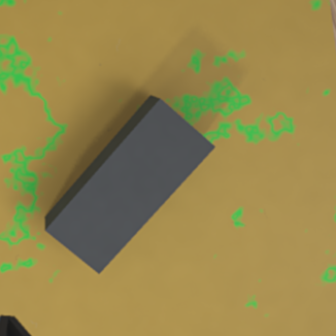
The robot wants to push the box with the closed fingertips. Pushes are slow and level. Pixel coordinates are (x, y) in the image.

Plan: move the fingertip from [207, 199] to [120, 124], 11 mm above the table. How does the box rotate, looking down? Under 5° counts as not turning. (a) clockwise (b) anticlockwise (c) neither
b
